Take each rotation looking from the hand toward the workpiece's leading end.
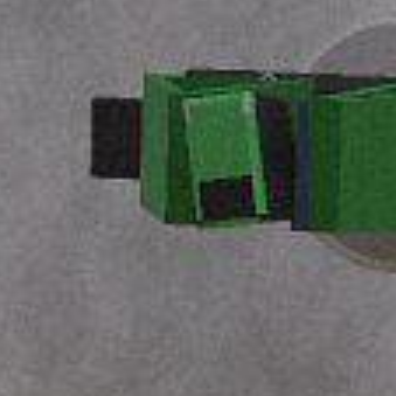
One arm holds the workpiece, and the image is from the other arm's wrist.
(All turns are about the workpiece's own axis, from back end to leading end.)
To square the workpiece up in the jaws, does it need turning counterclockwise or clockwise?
Counterclockwise

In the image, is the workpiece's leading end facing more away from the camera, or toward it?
Toward

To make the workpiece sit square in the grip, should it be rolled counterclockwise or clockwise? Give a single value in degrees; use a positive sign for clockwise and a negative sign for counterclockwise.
-10
